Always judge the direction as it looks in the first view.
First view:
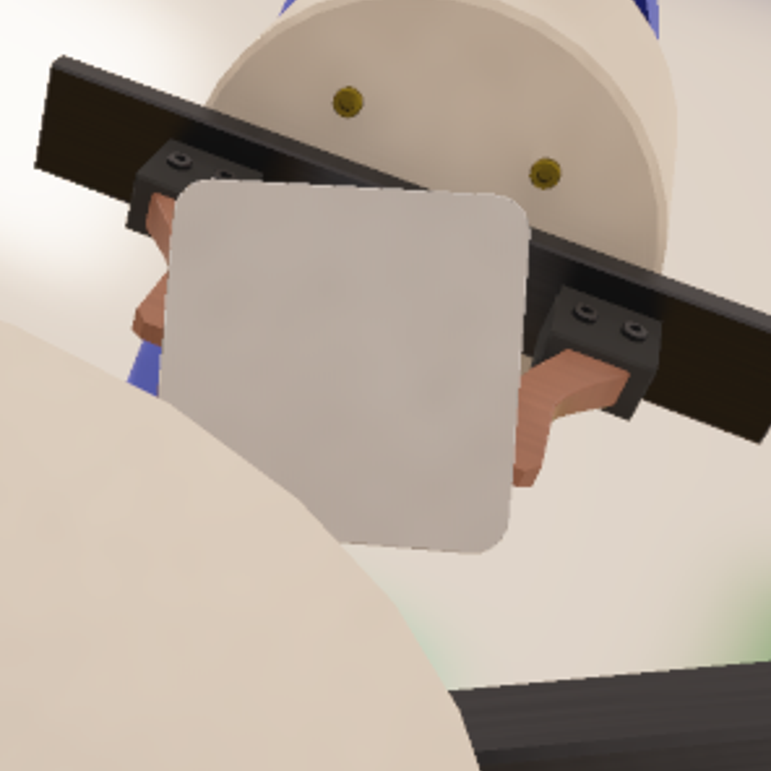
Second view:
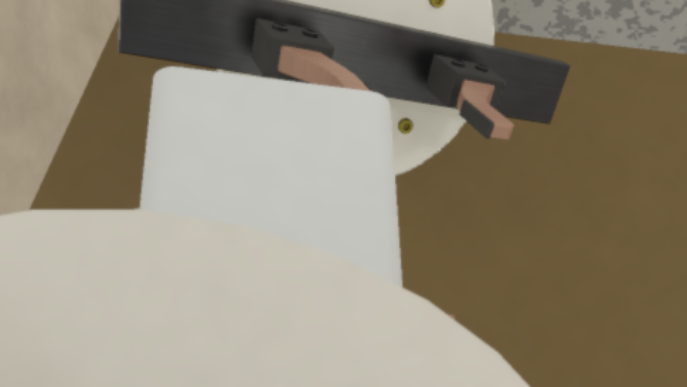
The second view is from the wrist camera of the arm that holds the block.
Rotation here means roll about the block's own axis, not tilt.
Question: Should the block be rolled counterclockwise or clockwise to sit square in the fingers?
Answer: clockwise
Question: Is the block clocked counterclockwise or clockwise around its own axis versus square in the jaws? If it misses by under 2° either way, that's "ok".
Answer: counterclockwise
